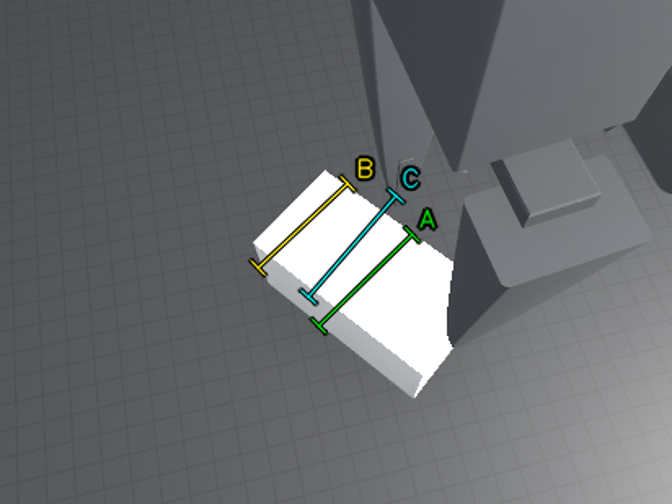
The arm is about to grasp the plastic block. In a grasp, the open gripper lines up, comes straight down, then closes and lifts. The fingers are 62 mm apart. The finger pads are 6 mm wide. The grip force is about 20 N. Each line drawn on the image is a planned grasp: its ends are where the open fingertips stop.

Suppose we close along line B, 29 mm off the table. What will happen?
It's held firmly, and lifts cleanly.
